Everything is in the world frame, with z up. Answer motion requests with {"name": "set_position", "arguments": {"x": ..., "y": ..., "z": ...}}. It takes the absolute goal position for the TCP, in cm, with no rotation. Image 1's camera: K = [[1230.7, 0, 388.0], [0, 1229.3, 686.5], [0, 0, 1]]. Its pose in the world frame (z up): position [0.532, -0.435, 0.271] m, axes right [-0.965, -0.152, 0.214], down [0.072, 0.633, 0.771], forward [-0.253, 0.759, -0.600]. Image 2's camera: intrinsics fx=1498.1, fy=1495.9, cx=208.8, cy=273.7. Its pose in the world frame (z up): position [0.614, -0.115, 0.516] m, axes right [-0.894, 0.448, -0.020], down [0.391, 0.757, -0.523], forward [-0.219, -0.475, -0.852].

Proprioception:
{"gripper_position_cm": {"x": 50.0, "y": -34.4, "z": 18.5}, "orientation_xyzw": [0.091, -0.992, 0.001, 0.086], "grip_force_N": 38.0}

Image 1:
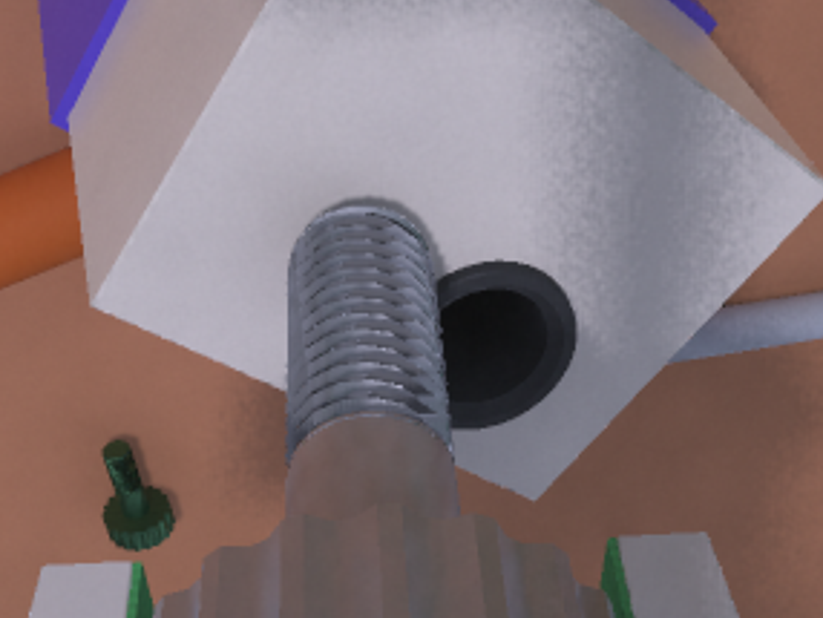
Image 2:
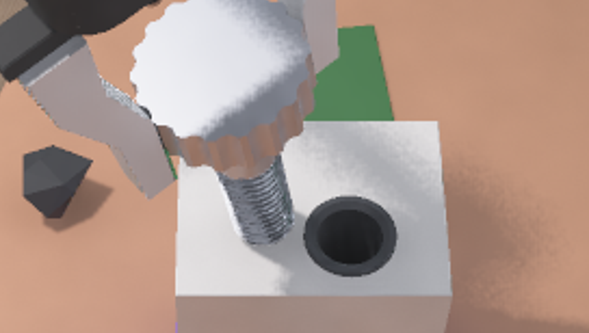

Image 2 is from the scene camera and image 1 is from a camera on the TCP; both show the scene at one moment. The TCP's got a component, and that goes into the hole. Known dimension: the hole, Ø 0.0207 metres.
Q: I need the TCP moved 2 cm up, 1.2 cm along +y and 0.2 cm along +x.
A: {"name": "set_position", "arguments": {"x": 50.2, "y": -33.2, "z": 20.5}}
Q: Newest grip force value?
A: 38.0 N
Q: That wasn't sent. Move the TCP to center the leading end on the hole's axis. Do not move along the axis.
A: {"name": "set_position", "arguments": {"x": 47.8, "y": -32.8, "z": 18.5}}
